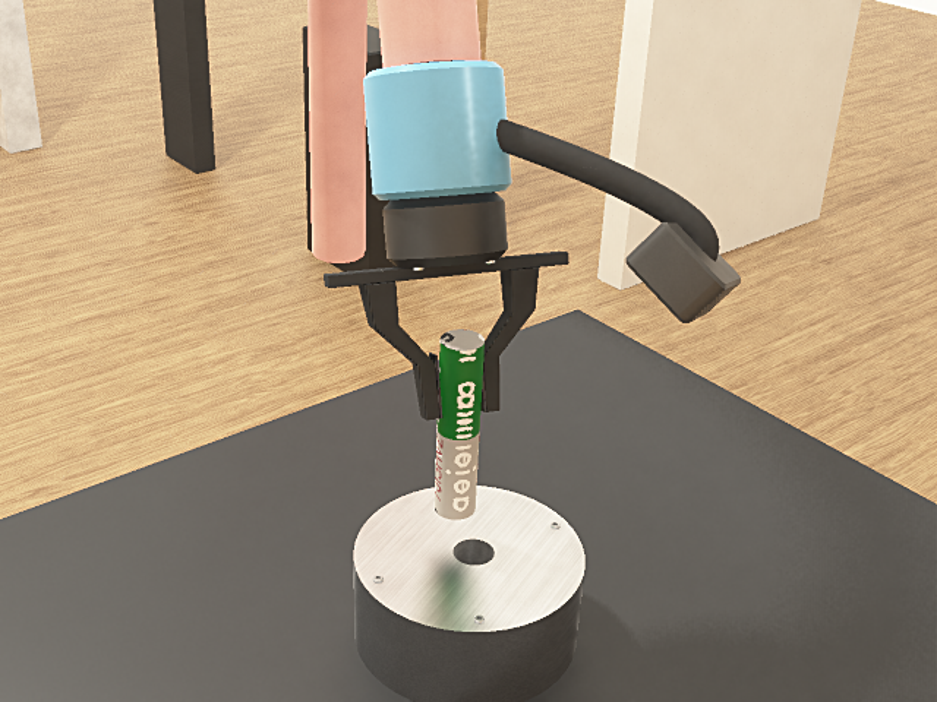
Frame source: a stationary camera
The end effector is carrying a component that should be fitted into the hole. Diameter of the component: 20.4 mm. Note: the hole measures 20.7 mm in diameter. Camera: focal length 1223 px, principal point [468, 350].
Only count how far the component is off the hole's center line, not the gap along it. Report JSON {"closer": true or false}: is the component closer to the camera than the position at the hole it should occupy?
{"closer": false}
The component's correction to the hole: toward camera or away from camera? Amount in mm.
Toward camera, 9 mm.
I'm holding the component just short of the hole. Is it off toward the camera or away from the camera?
It's off away from the camera.
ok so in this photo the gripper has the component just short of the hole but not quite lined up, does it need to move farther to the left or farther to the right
farther to the right
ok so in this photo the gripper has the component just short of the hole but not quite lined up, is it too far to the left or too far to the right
too far to the left
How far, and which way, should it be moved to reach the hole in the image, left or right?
10 mm right
